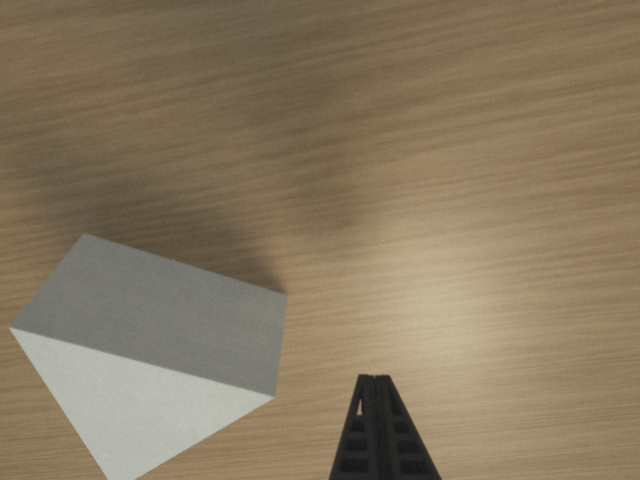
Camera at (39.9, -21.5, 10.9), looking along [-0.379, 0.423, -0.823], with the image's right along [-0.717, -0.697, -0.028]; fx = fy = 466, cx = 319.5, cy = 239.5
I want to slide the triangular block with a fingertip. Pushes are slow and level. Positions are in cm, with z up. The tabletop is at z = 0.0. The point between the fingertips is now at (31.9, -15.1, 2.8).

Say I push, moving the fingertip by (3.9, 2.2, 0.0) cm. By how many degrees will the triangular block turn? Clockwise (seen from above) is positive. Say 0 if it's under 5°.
-20

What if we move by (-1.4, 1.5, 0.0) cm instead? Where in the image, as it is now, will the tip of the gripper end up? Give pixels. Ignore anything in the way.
(367, 428)

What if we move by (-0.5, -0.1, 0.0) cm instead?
(388, 386)
